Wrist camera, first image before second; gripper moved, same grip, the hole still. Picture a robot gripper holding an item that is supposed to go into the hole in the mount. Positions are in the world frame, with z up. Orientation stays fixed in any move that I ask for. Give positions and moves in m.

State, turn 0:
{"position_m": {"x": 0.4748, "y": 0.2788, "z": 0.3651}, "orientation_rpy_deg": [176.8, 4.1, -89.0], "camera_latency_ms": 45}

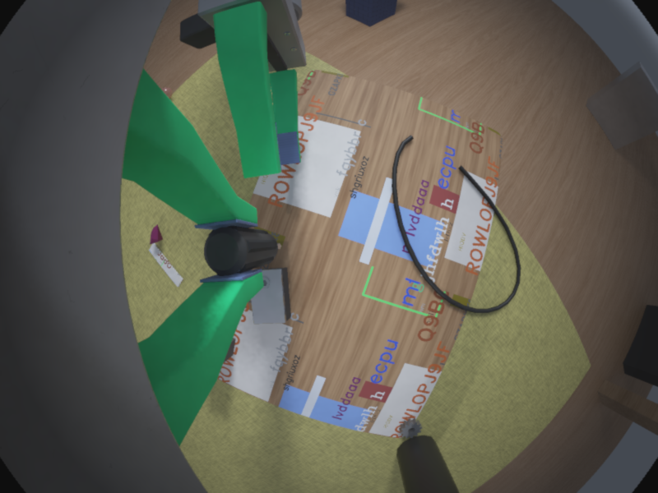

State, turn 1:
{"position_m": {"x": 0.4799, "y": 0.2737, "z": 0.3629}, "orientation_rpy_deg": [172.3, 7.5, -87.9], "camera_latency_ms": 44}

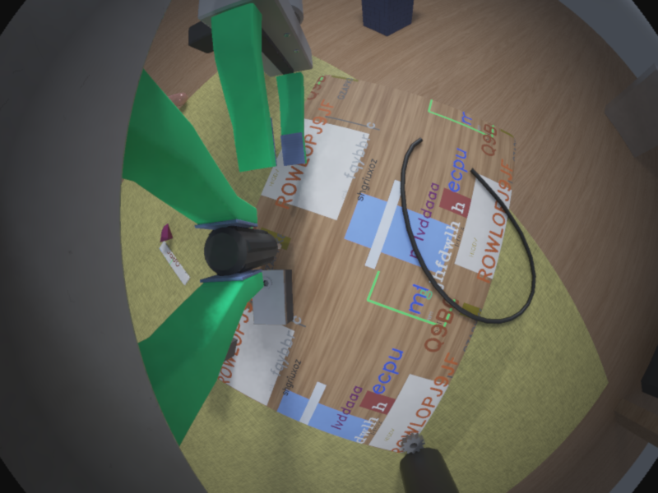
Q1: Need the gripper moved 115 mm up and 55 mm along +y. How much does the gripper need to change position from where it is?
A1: {"x": 0.0000, "y": 0.0550, "z": 0.1150}
